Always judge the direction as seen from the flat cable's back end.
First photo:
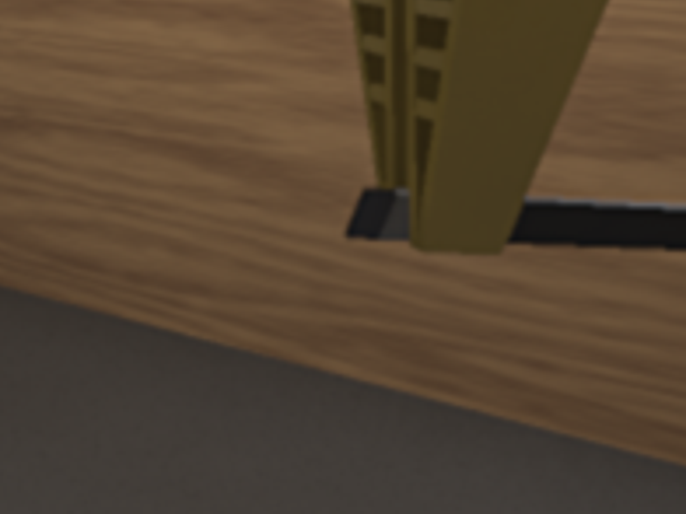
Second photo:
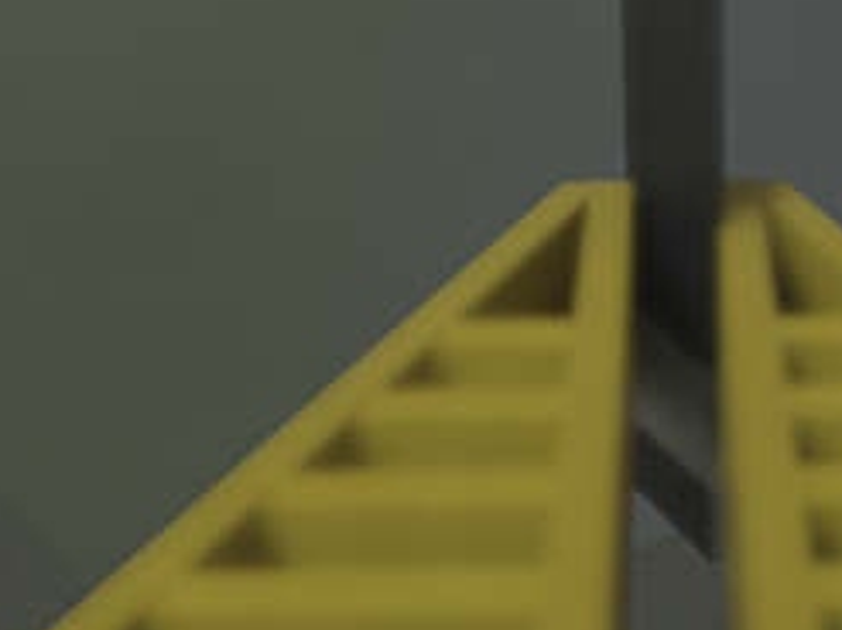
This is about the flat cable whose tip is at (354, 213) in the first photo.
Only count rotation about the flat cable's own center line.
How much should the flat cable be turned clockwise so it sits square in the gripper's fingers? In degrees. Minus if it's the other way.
+32

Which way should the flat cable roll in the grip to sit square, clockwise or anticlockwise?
Clockwise
